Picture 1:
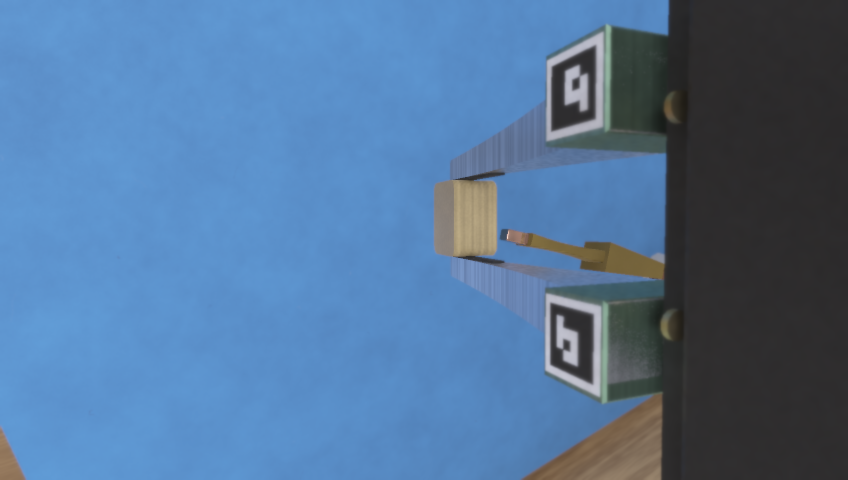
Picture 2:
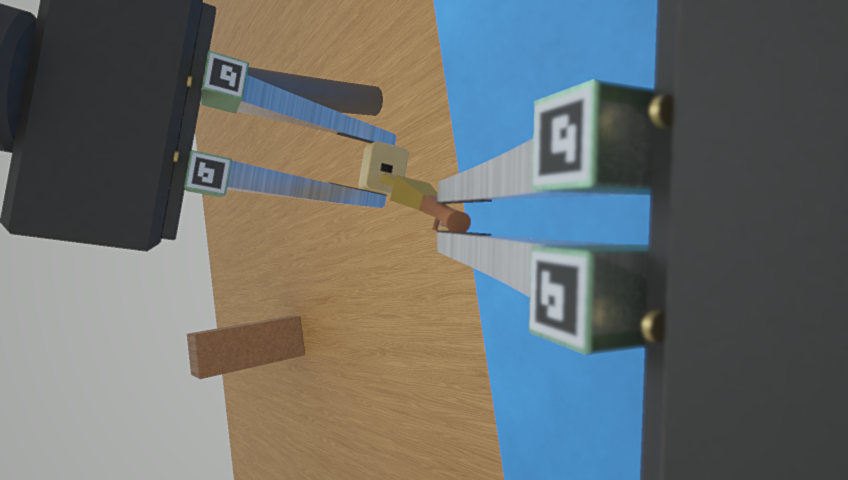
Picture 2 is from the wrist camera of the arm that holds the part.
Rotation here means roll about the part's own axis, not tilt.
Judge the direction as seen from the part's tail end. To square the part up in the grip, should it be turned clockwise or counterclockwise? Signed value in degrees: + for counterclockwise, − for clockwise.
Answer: 11
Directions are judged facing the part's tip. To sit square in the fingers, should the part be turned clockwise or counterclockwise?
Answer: clockwise
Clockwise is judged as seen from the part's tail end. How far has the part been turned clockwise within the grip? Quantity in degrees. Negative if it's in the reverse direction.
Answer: 11
